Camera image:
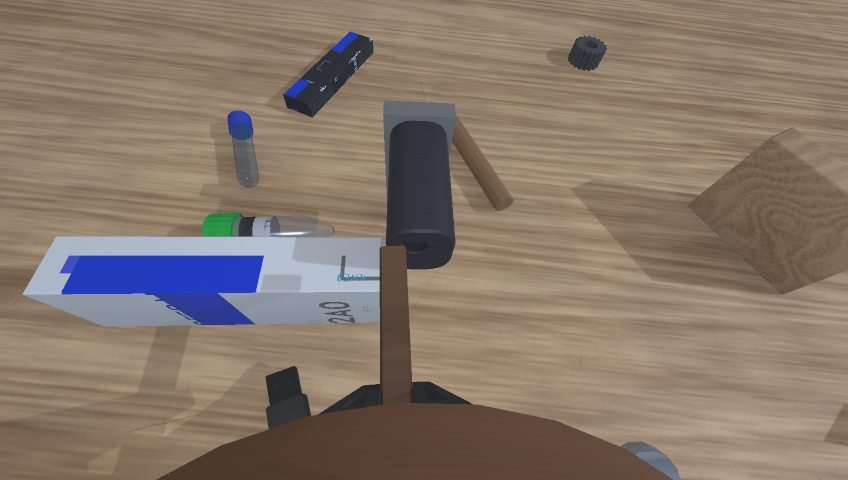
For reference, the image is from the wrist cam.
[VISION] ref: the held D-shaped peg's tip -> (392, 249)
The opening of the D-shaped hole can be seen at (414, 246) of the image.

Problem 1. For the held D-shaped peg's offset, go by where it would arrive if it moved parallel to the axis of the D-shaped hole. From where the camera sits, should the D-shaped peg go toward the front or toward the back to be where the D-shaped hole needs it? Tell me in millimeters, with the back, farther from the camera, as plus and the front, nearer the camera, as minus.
+9 mm

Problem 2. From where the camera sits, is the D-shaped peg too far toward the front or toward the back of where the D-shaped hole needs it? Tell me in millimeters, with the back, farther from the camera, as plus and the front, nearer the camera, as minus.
-9 mm

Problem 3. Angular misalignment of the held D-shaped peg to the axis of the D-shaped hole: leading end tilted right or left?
left

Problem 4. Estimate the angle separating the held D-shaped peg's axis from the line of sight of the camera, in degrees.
62

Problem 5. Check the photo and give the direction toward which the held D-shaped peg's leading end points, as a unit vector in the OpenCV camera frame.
[-0.07, -0.87, 0.49]

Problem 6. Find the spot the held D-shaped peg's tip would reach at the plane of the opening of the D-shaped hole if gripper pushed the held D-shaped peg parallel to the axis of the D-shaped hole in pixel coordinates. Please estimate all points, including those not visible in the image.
(393, 232)
